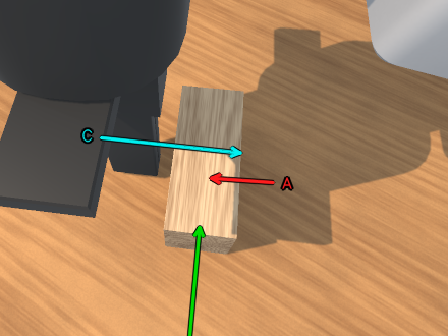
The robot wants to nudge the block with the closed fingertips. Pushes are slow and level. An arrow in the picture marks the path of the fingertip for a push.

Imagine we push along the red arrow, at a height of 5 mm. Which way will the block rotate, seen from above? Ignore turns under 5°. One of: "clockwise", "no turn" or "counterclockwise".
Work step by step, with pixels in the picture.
The push goes from (272, 182) to (211, 178).
In the picture, it goes mostly left.
The center of mass is at (204, 169). Projected to the push's height, it's at (202, 177).
The push's line passes through the center of mass.
Pushing left, through the center of mass, slides it with almost no turn.
Answer: no turn
